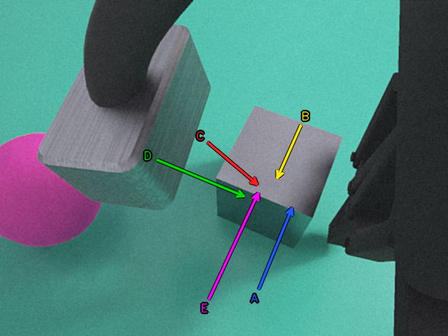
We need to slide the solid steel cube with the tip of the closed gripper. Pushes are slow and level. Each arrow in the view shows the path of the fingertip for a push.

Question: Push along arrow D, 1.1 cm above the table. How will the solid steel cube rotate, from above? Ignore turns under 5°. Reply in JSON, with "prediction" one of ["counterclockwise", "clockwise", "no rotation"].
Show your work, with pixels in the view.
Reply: The push goes from (157, 160) to (243, 196).
In the view, it goes mostly right.
The center of mass is at (274, 179). Projected to the push's height, it's at (272, 189).
The push's line passes below the center of mass.
Pushing right, below the center of mass, turns it counterclockwise.
Answer: {"prediction": "counterclockwise"}
